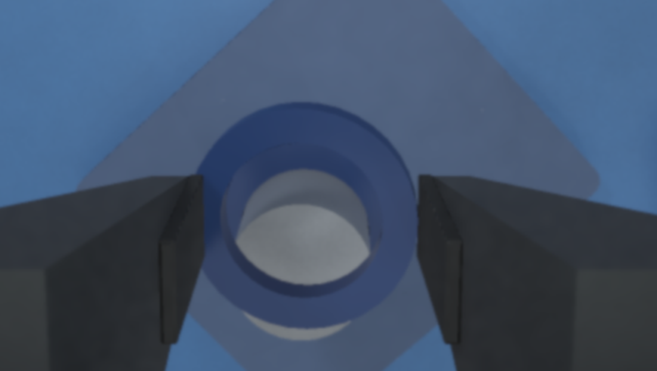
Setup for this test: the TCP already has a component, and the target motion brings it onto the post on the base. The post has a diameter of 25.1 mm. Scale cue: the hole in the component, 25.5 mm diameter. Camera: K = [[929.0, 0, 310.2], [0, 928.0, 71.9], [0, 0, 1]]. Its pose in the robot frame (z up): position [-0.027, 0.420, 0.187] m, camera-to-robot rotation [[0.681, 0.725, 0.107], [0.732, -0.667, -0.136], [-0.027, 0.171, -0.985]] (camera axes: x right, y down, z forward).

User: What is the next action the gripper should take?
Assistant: Swing the component's rear end 4° to the right, pivoting on its leading end. Shift the component 14.9 mm away from the viewer. Then guide it straight on.

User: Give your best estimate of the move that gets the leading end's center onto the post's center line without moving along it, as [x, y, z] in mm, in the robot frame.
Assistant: [10.2, -10.9, 0.0]

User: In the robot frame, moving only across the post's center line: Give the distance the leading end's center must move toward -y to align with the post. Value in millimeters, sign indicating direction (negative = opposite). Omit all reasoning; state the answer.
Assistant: 10.9

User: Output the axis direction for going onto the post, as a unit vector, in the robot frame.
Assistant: [0.00, 0.00, -1.00]
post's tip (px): (300, 273)
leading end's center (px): (304, 210)
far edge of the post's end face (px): (293, 339)
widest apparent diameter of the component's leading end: 224 px
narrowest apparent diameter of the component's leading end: 210 px
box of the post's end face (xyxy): [229, 204, 371, 339]
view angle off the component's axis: 21°
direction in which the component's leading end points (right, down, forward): [0.10, -0.20, 0.98]
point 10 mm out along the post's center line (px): (298, 296)
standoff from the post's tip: 10.3 mm
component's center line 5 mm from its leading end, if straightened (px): (303, 220)
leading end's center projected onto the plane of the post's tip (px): (306, 191)
